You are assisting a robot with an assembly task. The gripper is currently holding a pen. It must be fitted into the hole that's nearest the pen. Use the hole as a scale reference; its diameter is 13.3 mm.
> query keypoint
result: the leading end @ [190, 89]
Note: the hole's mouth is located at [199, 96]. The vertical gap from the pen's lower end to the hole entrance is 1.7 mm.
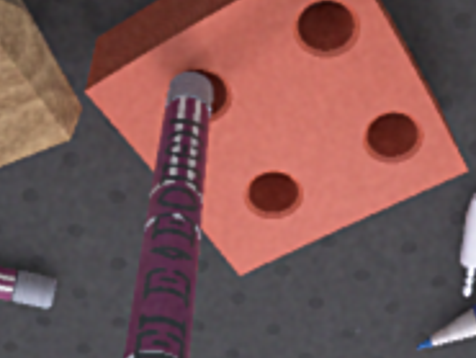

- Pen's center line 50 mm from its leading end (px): [175, 209]
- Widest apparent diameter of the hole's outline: 56 px
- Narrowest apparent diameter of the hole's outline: 47 px
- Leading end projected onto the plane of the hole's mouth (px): [190, 85]
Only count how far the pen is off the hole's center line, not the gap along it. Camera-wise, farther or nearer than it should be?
Nearer
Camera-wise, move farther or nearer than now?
Farther
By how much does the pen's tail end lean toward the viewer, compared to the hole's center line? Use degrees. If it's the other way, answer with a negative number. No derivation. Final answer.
0
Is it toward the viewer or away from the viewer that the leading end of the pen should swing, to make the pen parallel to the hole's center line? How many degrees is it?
0°
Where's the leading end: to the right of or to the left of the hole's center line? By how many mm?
Left, 2 mm
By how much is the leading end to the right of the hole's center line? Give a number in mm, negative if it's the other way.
-2
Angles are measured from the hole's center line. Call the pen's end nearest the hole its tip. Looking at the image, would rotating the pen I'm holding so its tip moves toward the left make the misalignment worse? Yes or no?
No
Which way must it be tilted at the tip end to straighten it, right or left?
left
